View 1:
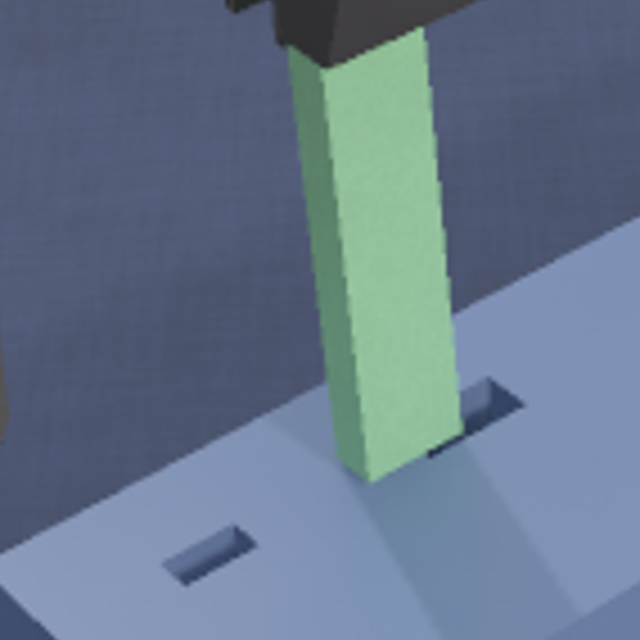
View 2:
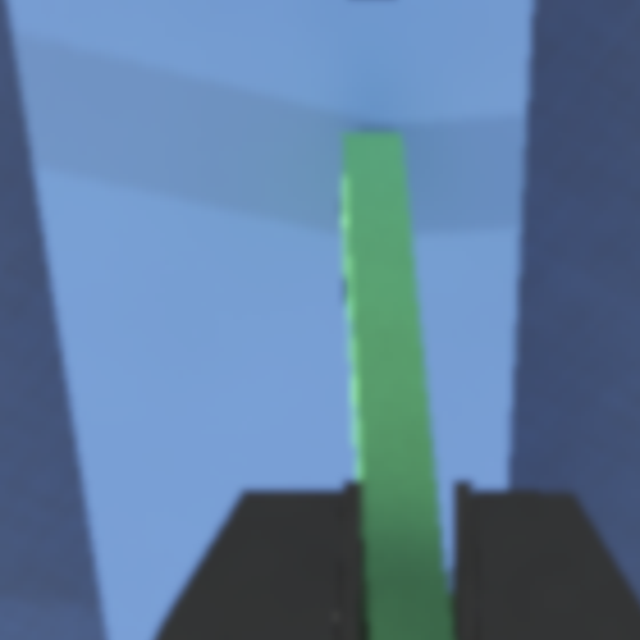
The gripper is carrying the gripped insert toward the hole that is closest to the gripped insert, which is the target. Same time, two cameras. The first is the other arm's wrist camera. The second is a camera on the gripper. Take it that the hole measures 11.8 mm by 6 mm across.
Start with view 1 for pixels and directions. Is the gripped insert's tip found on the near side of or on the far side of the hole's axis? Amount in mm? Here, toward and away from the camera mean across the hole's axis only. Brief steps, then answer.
View 1: tip at (400, 449), hole at (459, 416)
View 2: tip at (372, 184), hole at (375, 253)
Let g be the gap along the axis, d the offset away from view 1's camera, and s the offset to the right in view 1
s ≈ -5.9 mm
In view 1 it looks -2.7 mm out along the axis: 0.78 g + 0.63 d + 0.01 s = -2.7
In view 2 it looks -0.2 mm across the axis (right is positive): 0.82 d - 0.58 s = -0.2
Solving: g = 0.2 mm, d = -4.4 mm
So: 4.4 mm to the near side

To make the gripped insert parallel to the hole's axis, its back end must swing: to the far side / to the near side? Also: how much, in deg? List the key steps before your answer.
If it were straight, the gripped insert would be seen about 50° from end-on
It's seen about 52° from end-on
Its back end leans 52 - 50 = 2° to the far side, so its tip points to the near side
So: 2° to the near side

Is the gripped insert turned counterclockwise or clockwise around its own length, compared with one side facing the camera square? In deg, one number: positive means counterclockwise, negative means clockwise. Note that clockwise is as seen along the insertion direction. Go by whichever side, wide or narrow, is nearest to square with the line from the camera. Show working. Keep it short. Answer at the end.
Across its tip, its midline runs from (358, 472) to (441, 427)
Square to the camera, that would run from (348, 455) to (451, 443)
So it's rolled about 33° counterclockwise
So: 33

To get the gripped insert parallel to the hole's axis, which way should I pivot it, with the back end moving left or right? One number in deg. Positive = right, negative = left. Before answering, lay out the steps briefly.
Tip at (400, 449)
30 mm back along its center line: (372, 188)
If it were straight, that would be at (378, 192)
The difference has a component of 5.8 px left
At about 11.09 px/mm, that's 5.8 / 11.09 = 0.5 mm
Its back end leans asin(0.5 / 30) = 1° that way, so its tip points right
So: 1
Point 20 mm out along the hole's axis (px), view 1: (447, 249)
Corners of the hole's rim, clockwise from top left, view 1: (392, 428), (488, 376), (526, 404), (430, 458)
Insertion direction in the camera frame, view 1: [0.01, 0.83, 0.55]
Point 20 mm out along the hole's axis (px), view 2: (379, 390)
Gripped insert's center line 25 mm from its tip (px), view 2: (385, 357)
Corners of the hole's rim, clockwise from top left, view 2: (341, 197), (409, 197), (408, 305), (344, 306)
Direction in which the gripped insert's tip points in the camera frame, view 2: [-0.07, -0.68, 0.72]
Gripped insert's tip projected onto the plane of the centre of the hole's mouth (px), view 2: (372, 183)
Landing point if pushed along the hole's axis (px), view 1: (400, 451)
